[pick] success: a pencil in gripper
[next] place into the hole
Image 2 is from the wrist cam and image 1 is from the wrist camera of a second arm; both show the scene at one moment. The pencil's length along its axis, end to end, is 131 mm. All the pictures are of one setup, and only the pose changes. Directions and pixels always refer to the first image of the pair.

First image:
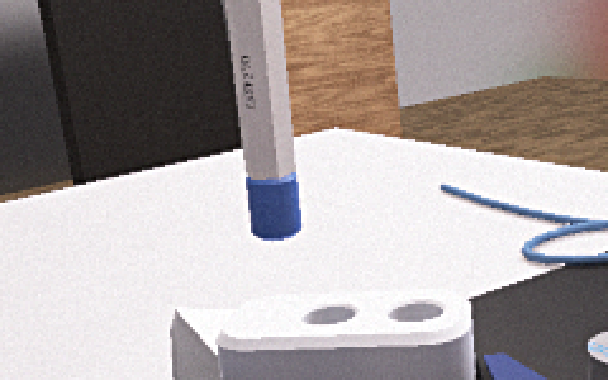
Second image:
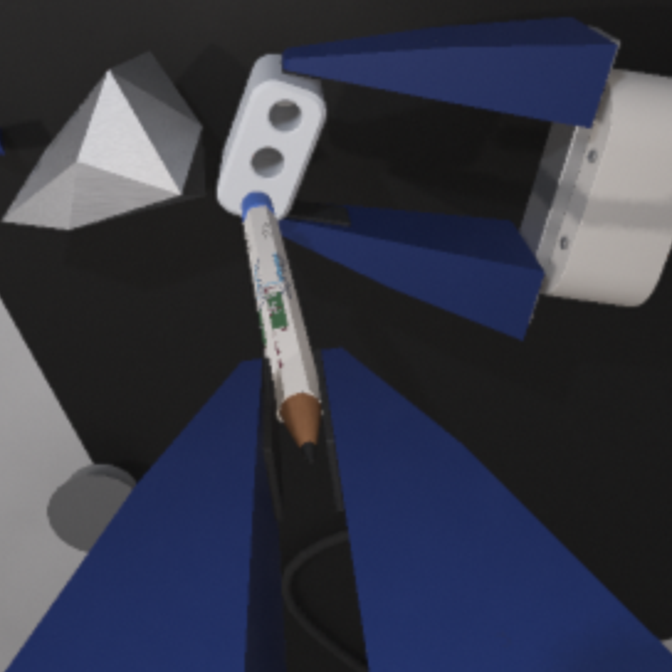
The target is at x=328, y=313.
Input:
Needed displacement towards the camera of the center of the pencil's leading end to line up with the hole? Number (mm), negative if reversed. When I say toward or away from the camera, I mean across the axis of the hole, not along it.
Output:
3.0
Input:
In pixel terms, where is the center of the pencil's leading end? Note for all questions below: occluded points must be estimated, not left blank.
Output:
x=277, y=233
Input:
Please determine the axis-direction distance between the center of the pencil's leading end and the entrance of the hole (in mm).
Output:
17.4

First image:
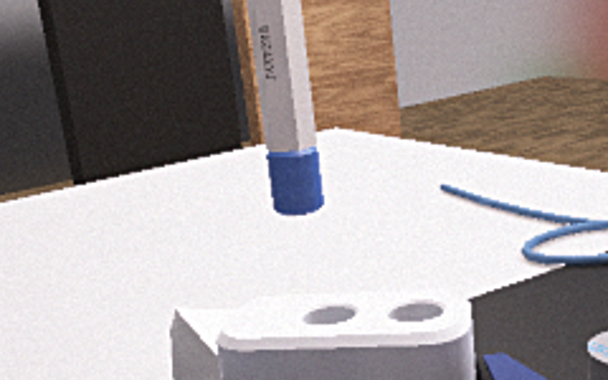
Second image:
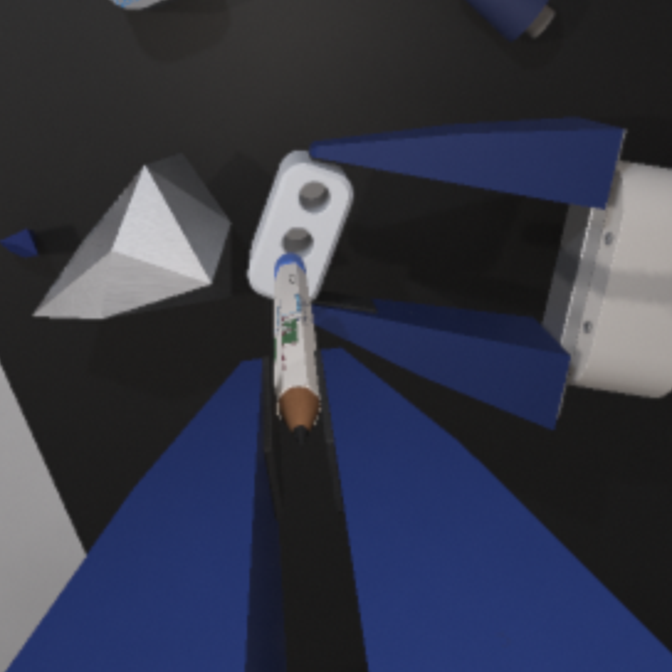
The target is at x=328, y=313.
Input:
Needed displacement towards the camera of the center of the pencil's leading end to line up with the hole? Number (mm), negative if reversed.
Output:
3.0
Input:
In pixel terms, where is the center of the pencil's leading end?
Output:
x=299, y=210
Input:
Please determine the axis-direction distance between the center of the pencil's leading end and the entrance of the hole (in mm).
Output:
21.6

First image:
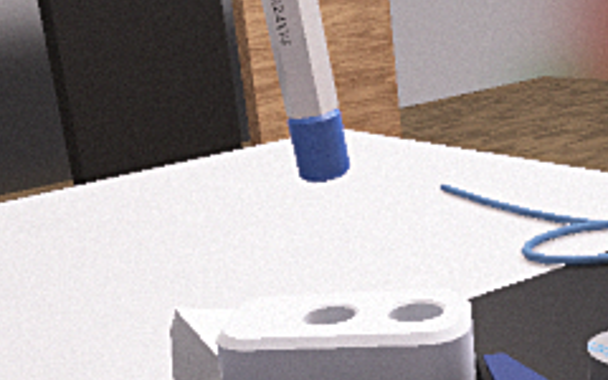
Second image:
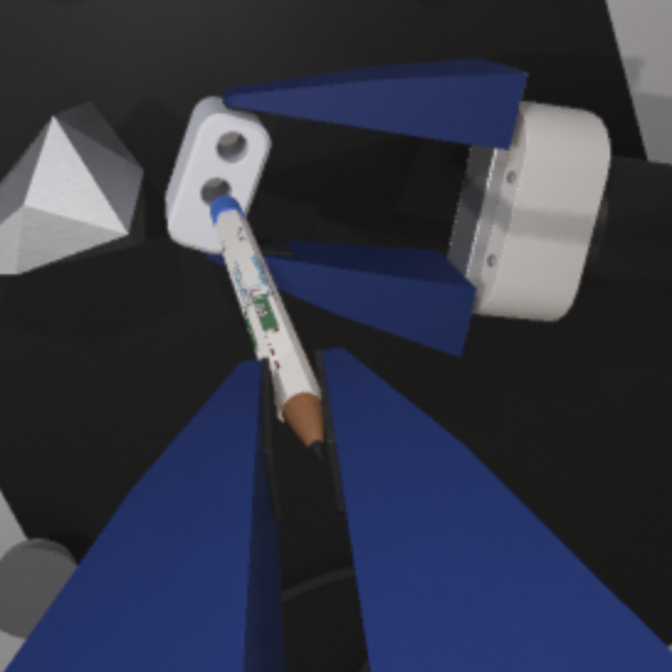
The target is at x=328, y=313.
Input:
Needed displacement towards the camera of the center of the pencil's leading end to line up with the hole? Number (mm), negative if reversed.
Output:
0.0
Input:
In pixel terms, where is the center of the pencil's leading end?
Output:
x=325, y=175
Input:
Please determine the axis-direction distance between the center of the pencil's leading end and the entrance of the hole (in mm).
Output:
28.7

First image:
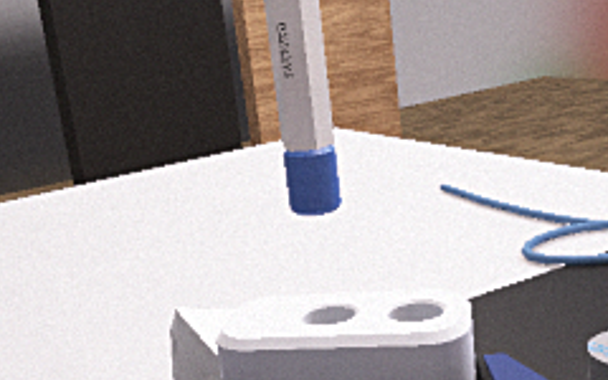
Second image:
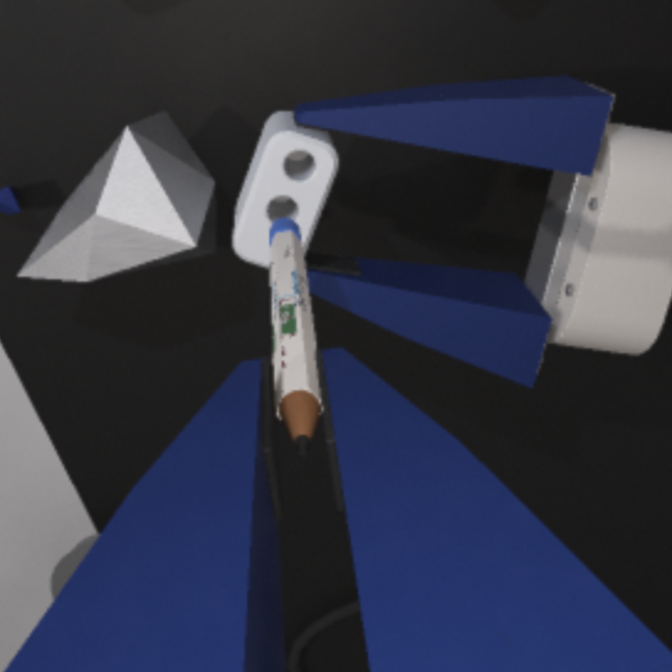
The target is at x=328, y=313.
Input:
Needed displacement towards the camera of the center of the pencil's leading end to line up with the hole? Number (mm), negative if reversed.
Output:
0.0
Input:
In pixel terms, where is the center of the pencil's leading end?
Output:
x=316, y=210
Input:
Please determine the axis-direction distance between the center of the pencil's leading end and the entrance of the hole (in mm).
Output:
21.9

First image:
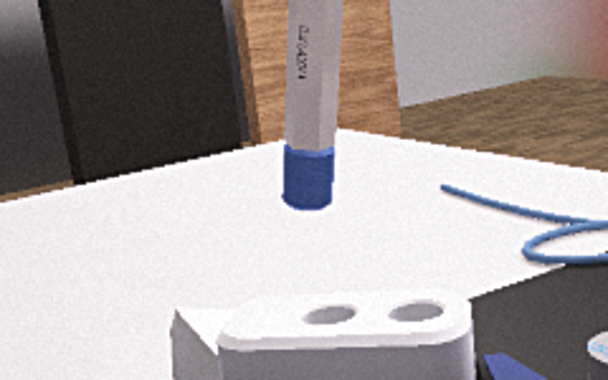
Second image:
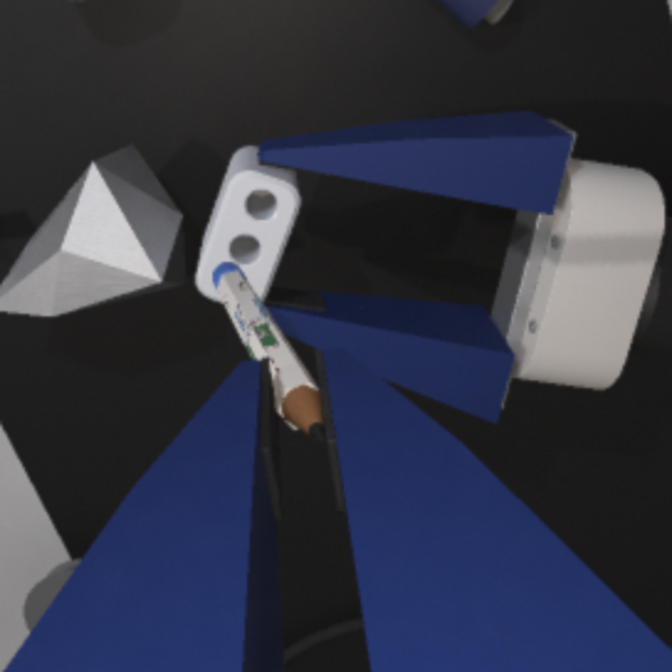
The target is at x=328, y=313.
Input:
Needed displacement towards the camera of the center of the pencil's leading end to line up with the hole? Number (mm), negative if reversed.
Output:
5.6
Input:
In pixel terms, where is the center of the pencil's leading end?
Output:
x=307, y=203
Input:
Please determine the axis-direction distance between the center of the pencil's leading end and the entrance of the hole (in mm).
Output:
22.1
